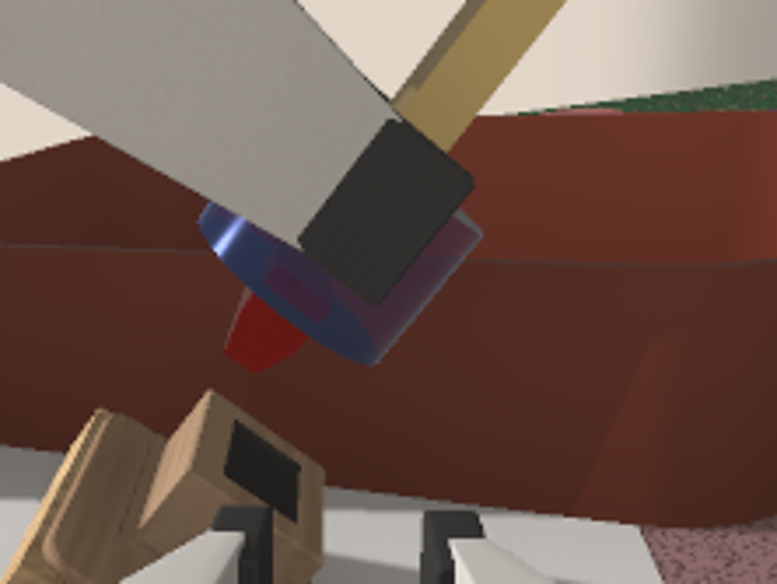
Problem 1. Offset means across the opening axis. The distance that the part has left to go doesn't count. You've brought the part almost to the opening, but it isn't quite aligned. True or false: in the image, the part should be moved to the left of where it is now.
False
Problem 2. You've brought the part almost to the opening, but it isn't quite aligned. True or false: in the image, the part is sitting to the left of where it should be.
True
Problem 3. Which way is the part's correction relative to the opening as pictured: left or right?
Right
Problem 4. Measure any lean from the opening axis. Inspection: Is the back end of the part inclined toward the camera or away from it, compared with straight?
The back end is inclined 2° away from the camera.
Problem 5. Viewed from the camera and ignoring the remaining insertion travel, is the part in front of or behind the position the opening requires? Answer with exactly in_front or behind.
in_front
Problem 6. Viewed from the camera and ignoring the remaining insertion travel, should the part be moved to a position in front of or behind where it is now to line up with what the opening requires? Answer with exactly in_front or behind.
behind
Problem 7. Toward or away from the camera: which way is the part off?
Toward the camera
